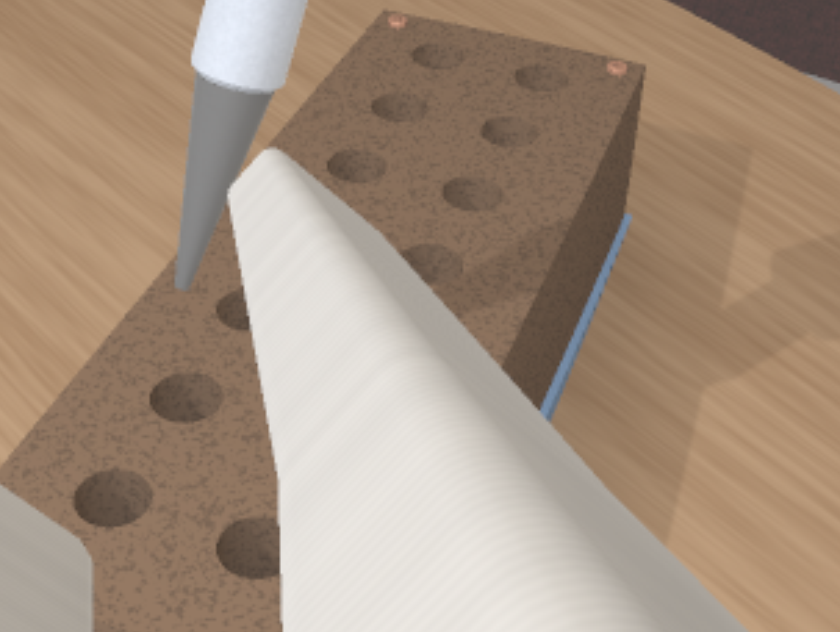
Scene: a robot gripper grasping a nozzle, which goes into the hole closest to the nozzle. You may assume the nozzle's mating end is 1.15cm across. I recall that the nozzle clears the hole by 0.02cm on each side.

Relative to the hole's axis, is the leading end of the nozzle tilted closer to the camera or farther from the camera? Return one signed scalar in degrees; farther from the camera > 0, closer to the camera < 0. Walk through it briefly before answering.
If it were straight, the nozzle would be seen about 52° from end-on
It's seen about 64° from end-on
Its back end leans 64 - 52 = 12° farther from the camera, so its leading end points closer to the camera
=> -12
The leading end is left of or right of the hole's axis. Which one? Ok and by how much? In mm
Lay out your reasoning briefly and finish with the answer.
Leading end at (181, 286), hole at (186, 397)
Gap along the axis ≈ 24.0 mm
Pushed straight in, it lands at (192, 404)
Its miss has a component of 5.3 px right
Scale that way ≈ 6.25 px/mm
Offset = 5.3 / 6.25 = 0.8 mm
=> Right, 0.8 mm
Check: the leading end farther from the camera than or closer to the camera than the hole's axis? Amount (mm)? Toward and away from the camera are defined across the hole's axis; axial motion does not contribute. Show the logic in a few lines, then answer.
Leading end at (181, 286), hole at (186, 397)
Gap along the axis ≈ 24.0 mm
Pushed straight in, it lands at (192, 404)
Its miss has a component of 7.7 px closer to the camera
Scale that way ≈ 4.28 px/mm
Offset = 7.7 / 4.28 = 1.8 mm
=> Closer, 1.8 mm
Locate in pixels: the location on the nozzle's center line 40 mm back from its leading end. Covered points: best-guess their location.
(247, 32)
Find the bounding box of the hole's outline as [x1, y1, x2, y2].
[149, 372, 223, 423]
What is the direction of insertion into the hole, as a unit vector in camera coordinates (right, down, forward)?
[0.02, 0.77, 0.64]
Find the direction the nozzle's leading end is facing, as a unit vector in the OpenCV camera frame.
[-0.26, 0.87, 0.43]
